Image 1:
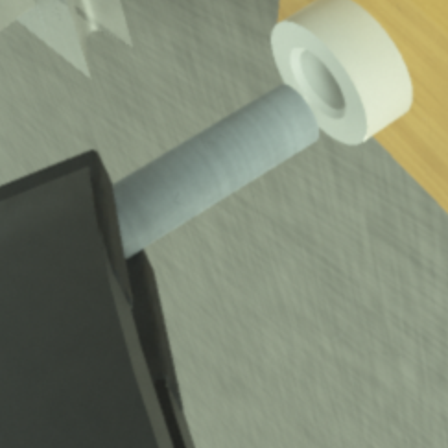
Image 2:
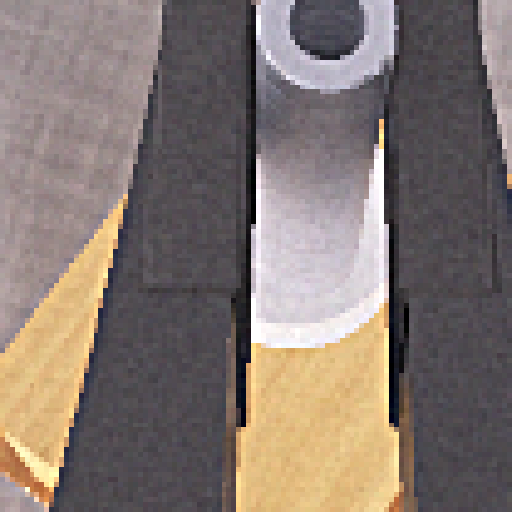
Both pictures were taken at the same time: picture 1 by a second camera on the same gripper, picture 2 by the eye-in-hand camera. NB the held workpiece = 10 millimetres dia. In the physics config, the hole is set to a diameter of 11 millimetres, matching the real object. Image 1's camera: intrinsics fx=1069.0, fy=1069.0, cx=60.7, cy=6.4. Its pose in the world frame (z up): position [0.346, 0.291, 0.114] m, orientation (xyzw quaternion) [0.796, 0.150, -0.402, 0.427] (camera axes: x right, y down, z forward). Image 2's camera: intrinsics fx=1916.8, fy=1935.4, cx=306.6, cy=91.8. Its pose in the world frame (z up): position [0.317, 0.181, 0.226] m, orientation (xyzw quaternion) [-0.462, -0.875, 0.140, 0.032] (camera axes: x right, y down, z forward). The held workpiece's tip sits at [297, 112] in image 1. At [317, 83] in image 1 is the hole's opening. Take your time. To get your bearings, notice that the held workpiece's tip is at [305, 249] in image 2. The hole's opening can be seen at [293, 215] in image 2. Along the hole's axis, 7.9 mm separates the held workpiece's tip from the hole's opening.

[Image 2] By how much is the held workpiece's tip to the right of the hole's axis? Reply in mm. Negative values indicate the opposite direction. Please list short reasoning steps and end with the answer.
Leading end at [305, 249], hole at [293, 215]
Gap along the axis ≈ 7.9 mm
Pushed straight in, it lands at [305, 273]
Its miss has a component of 11.1 px right
Scale that way ≈ 9.98 px/mm
Offset = 11.1 / 9.98 = 1.1 mm
So: 1.1
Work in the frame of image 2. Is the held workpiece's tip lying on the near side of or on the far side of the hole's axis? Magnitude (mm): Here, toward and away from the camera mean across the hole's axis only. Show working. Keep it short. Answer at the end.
Image 2: leading end at [305, 249], hole at [293, 215]
Image 1: leading end at [297, 112], hole at [317, 83]
Let g be the gap along the axis, d the offset away from image 2's camera, and s the offset to the right in image 2
s ≈ 1.1 mm
In image 2 it looks -3.3 mm out along the axis: 0.31 g + 0.95 d - 0.01 s = -3.3
In image 1 it looks 4.9 mm out along the axis: 0.92 g + 0.35 d - 0.2 s = 4.9
Solving: g = 7.9 mm, d = -6.0 mm
So: near side, 6.0 mm
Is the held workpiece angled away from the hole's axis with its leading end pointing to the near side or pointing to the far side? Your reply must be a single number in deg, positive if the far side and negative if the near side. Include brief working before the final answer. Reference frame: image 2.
If it were straight, the held workpiece would be seen about 17° from end-on
It's seen about 17° from end-on
Its tail end leans 17 - 17 = 0°
So: 0
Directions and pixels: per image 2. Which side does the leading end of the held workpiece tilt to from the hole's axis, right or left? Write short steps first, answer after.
Leading end at [305, 249]
50 mm back along its center line: [326, 43]
If it were straight, that would be at [301, 43]
The difference has a component of 24.3 px right
At about 13.98 px/mm, that's 24.3 / 13.98 = 1.7 mm
Its tail end leans asin(1.7 / 50) = 2° that way, so its leading end points left
So: left
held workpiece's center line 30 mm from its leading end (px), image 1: [132, 213]
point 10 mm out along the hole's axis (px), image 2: [292, 183]
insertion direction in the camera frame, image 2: [0.00, 0.37, 0.93]
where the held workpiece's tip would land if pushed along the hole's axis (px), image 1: [337, 86]
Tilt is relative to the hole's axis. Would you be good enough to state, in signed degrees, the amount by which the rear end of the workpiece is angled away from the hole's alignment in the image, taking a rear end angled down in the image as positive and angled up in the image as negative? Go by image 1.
-2°
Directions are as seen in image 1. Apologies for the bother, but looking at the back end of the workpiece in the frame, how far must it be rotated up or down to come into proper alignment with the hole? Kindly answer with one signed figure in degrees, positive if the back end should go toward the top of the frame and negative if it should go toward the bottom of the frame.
-2°
